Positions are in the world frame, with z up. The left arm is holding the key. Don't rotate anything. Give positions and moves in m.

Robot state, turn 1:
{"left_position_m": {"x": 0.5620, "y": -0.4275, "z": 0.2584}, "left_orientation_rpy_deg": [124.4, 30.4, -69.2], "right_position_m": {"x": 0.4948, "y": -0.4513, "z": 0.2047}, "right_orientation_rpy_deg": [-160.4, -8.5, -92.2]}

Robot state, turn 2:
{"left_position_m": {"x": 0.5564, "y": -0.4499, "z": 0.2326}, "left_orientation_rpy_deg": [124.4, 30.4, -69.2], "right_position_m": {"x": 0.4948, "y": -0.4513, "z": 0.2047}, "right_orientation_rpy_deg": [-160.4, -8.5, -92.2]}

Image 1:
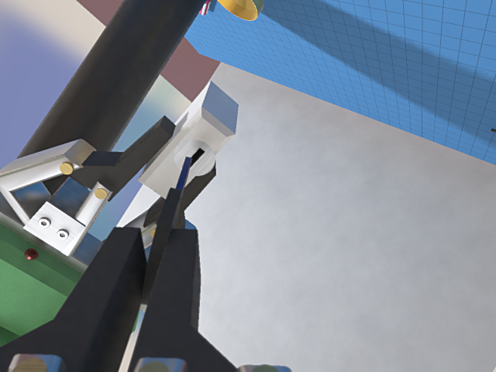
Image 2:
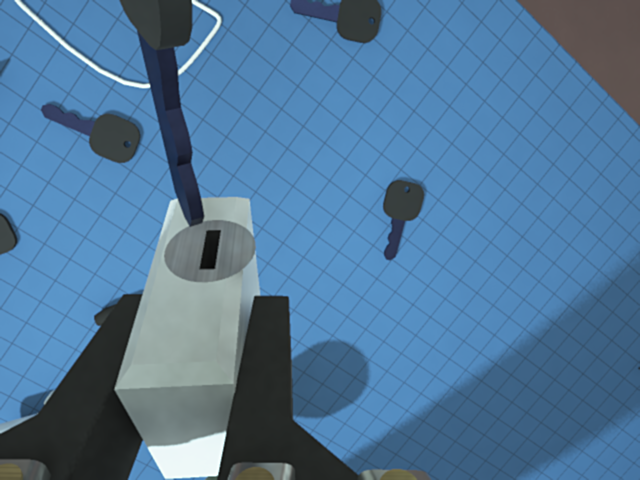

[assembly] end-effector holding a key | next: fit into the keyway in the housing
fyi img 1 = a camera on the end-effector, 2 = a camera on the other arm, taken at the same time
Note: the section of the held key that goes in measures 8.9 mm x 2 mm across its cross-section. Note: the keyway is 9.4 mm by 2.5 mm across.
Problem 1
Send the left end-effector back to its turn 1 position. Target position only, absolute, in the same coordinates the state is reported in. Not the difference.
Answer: {"x": 0.5620, "y": -0.4275, "z": 0.2584}

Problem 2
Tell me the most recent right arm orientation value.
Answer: [-160.4, -8.5, -92.2]
